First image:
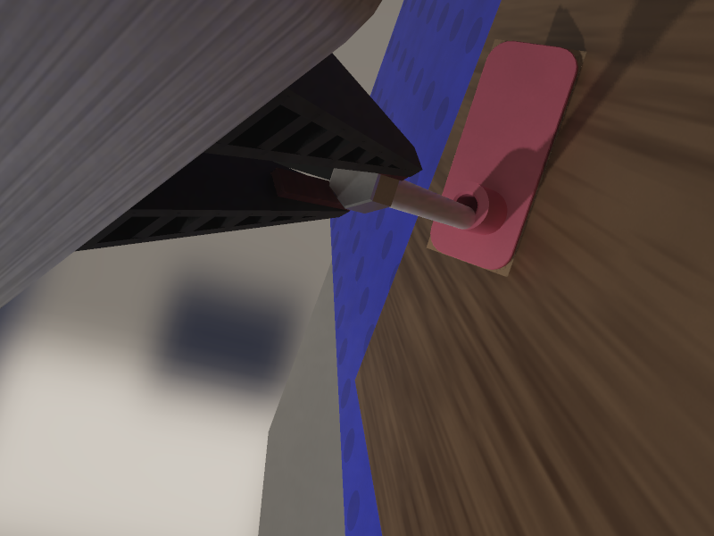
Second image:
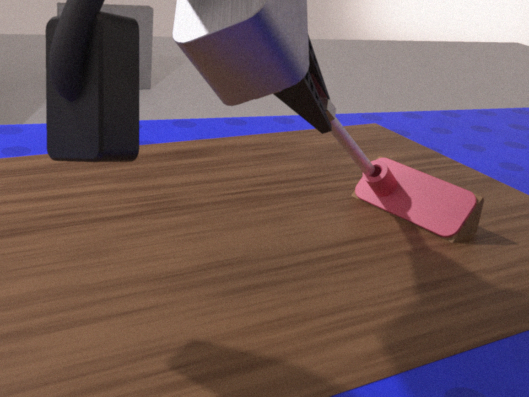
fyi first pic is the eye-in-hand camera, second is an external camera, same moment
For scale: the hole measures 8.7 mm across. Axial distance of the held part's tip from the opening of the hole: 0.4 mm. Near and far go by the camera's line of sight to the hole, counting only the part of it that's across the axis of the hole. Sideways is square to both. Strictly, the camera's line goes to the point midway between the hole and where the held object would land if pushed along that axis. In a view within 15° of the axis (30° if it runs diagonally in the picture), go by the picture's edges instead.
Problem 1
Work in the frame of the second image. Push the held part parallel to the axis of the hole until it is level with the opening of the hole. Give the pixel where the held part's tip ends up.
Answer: (369, 170)
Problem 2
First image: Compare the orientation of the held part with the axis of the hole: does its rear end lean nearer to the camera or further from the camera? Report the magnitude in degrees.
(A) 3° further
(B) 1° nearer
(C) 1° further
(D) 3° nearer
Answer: D
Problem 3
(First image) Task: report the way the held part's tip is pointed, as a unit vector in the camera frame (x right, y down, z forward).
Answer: [0.48, 0.04, 0.87]
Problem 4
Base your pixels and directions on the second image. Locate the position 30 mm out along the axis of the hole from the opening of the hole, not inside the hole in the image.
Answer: (358, 146)
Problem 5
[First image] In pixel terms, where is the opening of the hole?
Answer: (465, 205)
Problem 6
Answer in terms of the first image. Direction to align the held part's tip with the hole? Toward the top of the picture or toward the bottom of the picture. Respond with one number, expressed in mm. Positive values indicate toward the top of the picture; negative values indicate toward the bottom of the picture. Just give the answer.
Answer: 4.2
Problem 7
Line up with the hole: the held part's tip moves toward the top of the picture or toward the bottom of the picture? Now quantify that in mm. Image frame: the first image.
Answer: 4.2 mm up
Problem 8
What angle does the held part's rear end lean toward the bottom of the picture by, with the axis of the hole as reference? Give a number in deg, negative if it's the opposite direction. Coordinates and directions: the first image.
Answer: -1
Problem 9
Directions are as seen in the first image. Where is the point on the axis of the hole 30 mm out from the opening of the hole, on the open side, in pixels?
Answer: (429, 193)
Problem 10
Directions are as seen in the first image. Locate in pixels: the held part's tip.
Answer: (464, 217)
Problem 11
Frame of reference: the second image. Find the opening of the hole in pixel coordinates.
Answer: (374, 170)
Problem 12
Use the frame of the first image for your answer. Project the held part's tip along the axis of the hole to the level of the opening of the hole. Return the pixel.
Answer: (464, 217)
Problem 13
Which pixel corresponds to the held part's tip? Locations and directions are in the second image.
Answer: (368, 170)
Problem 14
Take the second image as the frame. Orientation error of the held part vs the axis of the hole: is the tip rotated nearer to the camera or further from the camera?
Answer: Further
